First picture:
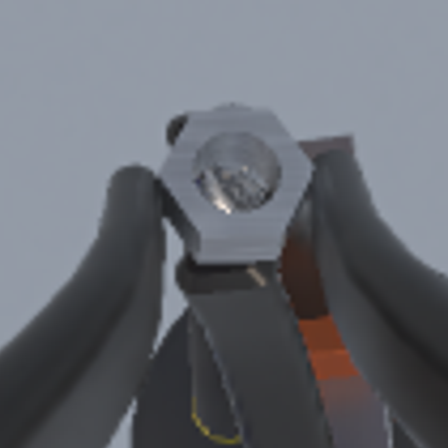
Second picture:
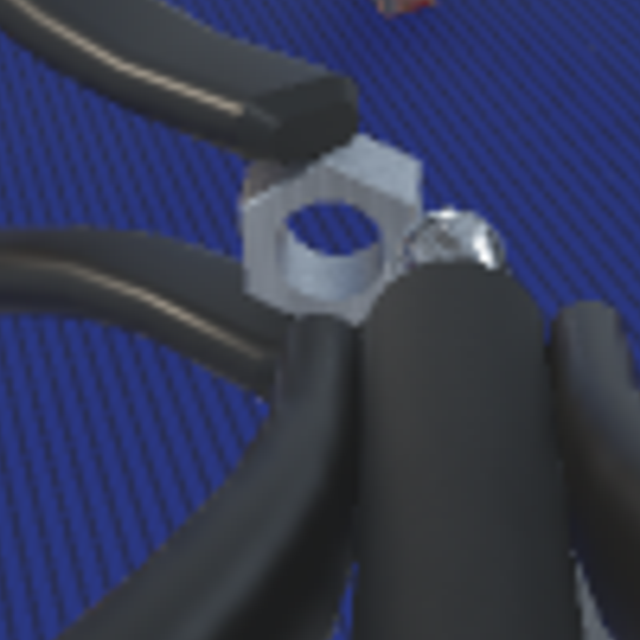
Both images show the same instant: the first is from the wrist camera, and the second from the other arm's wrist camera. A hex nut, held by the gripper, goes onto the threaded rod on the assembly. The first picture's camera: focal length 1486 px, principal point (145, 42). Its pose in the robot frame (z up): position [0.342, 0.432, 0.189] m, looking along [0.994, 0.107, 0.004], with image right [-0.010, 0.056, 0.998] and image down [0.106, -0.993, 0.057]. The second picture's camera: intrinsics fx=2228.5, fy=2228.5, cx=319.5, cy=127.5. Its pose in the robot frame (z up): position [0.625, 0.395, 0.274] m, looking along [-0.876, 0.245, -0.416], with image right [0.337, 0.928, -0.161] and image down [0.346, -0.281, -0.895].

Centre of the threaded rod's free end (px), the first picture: (233, 136)
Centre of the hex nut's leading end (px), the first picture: (231, 200)
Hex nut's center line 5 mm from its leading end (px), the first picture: (235, 179)
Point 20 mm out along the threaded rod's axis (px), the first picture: (234, 46)
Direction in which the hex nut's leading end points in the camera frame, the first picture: [-0.03, 0.50, 0.87]
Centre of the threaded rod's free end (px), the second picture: (449, 258)
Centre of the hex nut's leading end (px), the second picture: (330, 251)
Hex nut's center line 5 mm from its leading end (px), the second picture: (334, 219)
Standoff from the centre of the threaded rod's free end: 0.0041 m
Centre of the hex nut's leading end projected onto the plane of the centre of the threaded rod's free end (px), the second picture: (328, 275)
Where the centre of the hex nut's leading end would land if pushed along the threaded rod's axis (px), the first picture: (230, 216)

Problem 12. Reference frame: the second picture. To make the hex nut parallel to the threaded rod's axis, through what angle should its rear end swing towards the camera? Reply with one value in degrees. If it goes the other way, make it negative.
-5

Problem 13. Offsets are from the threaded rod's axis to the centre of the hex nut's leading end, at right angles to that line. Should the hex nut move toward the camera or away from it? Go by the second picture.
toward

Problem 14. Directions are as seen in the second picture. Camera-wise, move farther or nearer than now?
Nearer

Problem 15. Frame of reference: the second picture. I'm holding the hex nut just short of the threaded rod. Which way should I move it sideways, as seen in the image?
Right.

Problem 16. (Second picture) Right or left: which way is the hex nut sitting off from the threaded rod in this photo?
left
